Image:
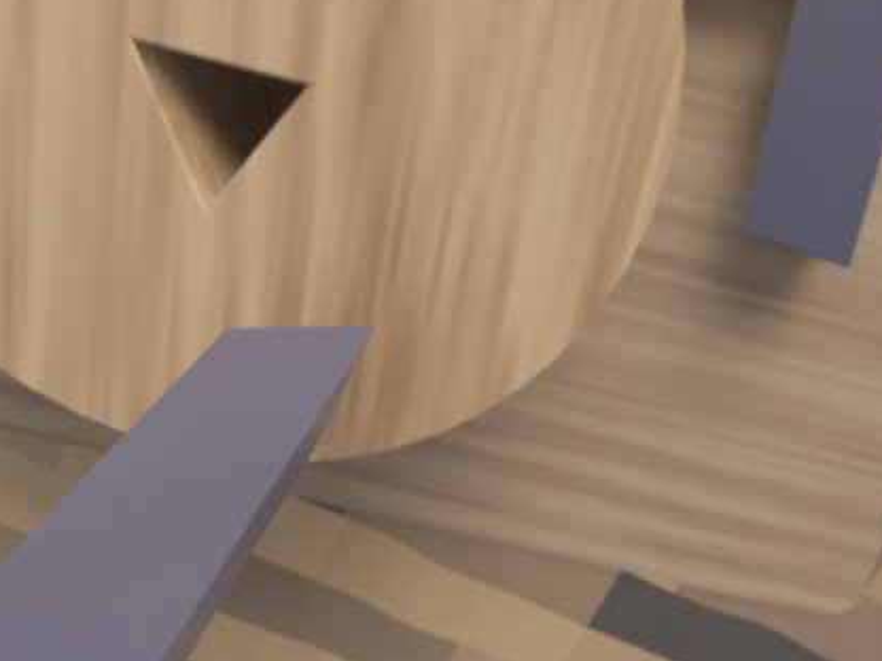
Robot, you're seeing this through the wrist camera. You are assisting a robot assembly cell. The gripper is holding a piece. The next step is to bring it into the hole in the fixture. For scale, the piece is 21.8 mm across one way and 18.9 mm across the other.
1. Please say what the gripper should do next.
Twist the piece 15 degrees clockwise, as seen from its back end. Move the piece 10.4 mm left and 35.2 mm up in the image. Then push it straight in.
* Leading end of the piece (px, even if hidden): [308, 365]
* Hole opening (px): [215, 114]
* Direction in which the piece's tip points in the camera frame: [0.02, -0.46, 0.89]
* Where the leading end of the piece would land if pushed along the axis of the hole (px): [319, 348]
